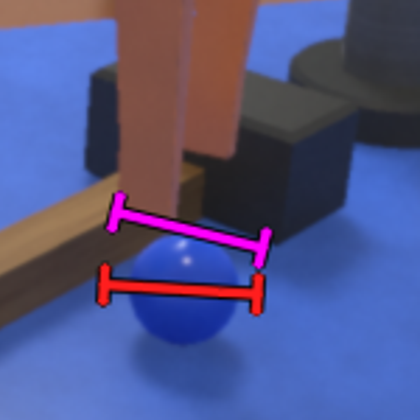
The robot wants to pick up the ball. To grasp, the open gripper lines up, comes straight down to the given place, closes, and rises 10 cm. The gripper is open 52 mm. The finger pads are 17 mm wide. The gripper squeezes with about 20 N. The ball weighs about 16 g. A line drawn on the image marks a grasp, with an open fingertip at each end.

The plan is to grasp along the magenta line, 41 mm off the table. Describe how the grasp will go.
The fingers miss it, and close on air.
